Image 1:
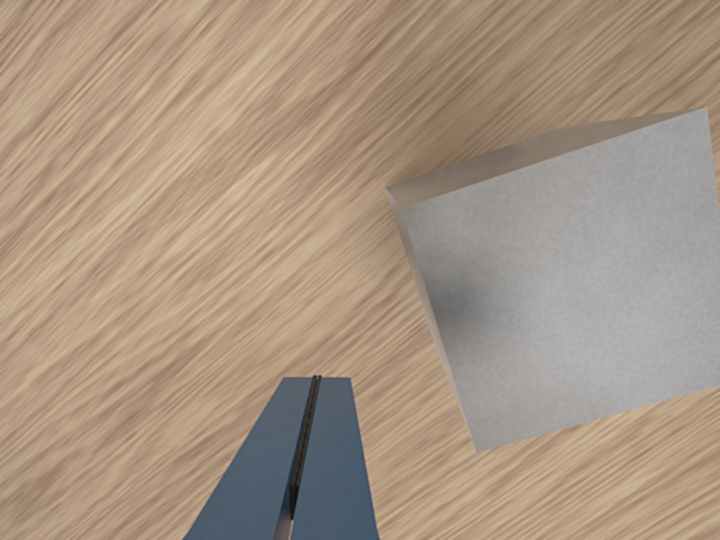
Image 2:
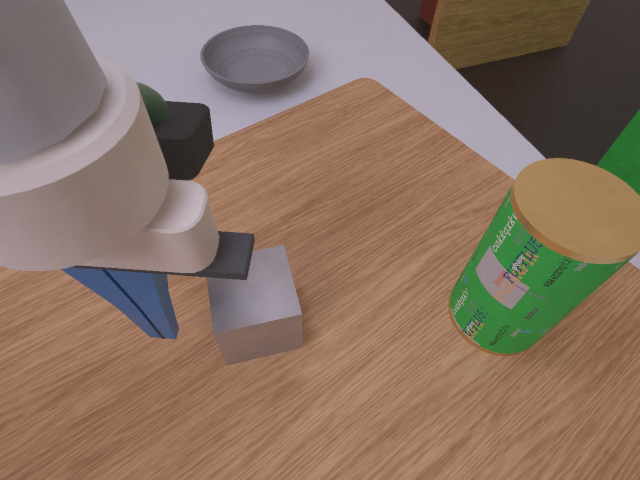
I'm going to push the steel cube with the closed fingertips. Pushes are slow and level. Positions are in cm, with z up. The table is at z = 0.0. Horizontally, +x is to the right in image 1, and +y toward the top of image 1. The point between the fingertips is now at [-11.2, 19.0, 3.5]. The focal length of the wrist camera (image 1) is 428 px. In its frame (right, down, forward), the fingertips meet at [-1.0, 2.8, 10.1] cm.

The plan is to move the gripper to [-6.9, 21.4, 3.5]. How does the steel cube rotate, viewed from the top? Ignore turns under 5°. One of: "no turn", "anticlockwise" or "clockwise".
no turn

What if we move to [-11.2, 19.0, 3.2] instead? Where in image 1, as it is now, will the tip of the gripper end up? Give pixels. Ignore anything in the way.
[318, 382]

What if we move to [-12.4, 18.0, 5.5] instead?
[245, 486]
